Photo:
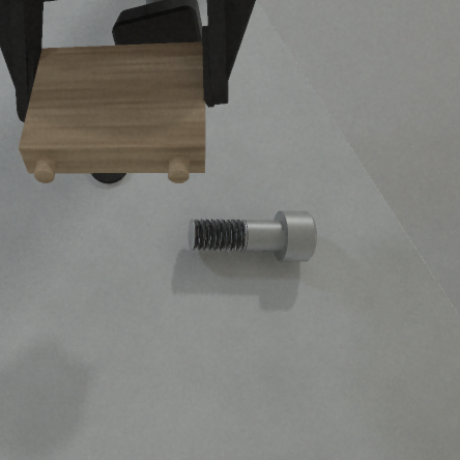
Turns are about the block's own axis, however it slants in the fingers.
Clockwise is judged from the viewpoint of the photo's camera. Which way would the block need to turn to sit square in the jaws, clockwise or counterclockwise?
counterclockwise
